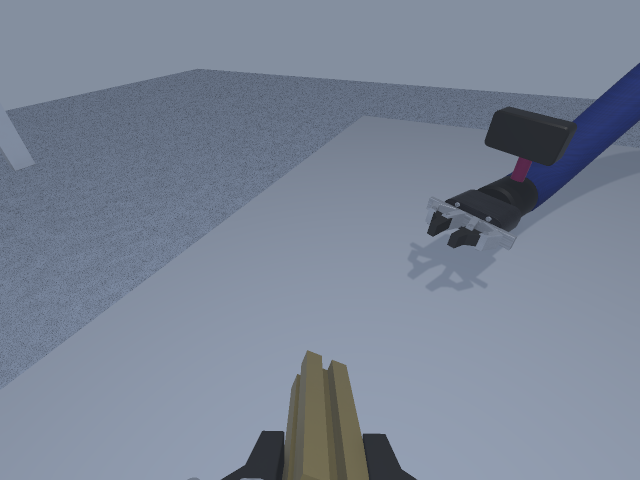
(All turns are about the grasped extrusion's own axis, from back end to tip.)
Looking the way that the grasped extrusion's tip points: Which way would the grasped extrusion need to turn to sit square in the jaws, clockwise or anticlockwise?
Anticlockwise
